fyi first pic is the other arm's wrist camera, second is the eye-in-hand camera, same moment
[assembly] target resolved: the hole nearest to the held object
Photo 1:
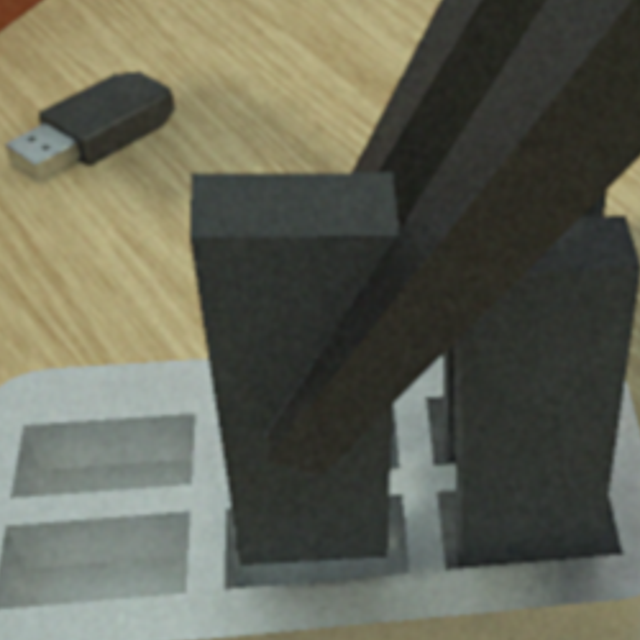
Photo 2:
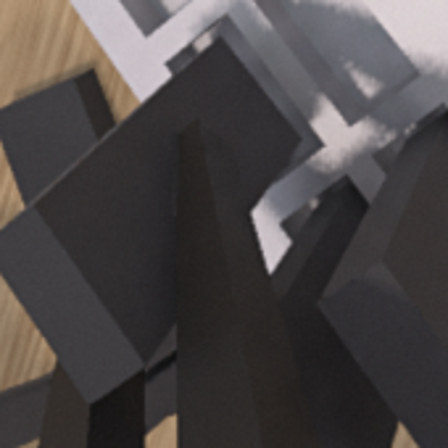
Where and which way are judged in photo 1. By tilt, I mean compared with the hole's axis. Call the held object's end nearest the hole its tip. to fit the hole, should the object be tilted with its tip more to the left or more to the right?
right
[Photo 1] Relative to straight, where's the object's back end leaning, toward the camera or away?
It's leaning toward the camera.
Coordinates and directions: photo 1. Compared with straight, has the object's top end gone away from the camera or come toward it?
Toward
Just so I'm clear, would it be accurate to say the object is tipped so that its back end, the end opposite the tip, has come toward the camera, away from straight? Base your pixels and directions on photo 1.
Yes
